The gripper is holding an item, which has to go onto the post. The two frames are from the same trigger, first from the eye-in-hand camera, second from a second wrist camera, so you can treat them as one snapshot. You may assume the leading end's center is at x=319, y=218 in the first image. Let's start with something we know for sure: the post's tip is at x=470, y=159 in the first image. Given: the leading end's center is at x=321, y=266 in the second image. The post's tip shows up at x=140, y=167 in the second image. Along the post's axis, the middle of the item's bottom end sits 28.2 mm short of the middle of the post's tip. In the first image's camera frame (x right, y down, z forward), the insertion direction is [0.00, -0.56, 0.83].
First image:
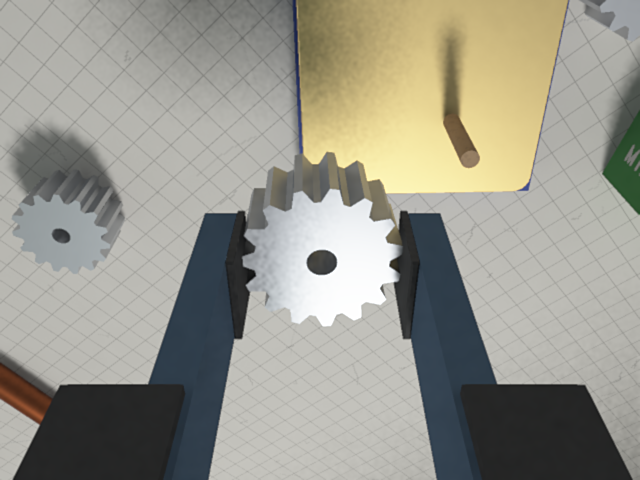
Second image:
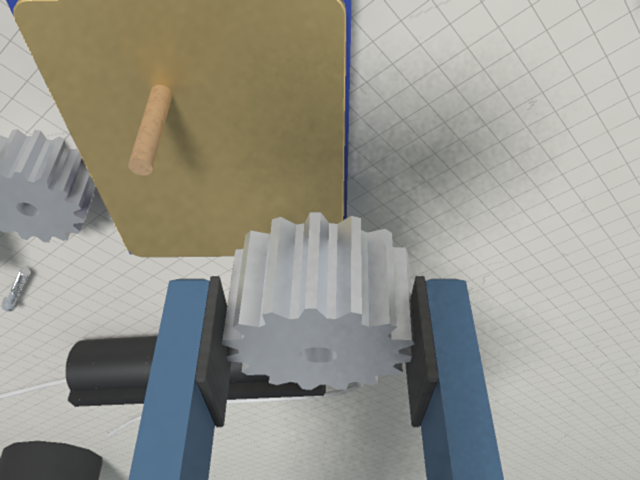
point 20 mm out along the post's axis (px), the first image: x=488, y=196
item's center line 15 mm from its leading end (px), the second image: x=319, y=338
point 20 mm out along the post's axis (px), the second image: x=120, y=236
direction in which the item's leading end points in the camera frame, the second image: [0.03, -0.81, 0.58]
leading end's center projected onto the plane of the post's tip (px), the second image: x=321, y=163
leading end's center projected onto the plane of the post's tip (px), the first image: x=320, y=163
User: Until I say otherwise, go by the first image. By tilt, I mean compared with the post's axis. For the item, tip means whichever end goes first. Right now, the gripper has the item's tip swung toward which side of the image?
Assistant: Left
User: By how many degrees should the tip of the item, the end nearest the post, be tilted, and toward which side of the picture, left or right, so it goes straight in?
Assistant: 2° to the right
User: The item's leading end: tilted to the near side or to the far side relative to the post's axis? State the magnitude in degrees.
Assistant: far side, 2°
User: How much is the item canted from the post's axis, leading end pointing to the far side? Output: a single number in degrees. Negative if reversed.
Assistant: 2
